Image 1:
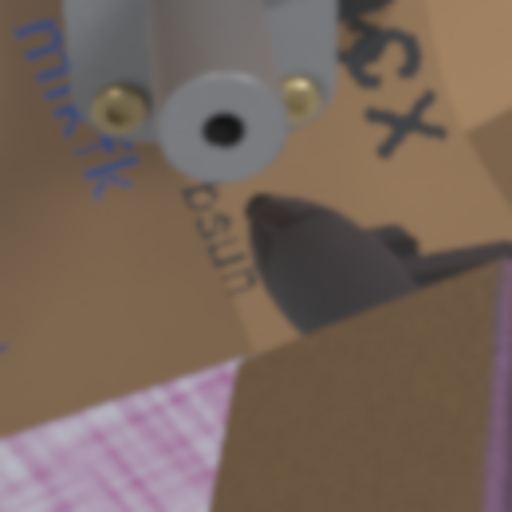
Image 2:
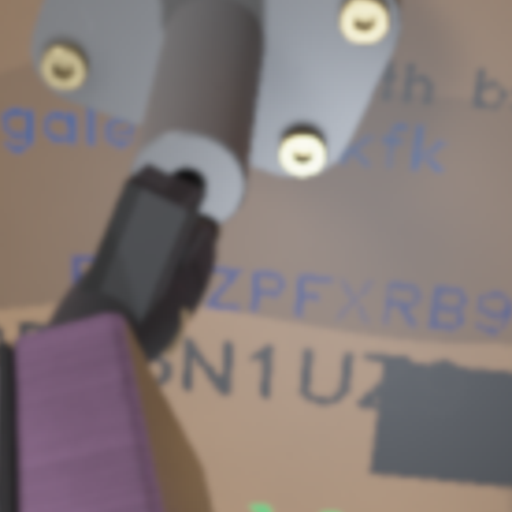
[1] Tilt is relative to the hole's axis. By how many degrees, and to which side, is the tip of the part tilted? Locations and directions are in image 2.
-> 14° to the right
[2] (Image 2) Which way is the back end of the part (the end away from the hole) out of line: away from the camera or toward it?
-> Toward it
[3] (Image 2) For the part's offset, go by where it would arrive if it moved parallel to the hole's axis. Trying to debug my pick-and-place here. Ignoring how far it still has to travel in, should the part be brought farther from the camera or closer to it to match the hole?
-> Farther
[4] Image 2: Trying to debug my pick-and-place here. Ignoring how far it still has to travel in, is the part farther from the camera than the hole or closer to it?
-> Closer
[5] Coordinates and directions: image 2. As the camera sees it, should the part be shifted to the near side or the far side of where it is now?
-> the far side
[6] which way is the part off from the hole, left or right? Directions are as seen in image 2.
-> right
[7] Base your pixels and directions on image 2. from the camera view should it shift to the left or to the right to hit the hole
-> to the left
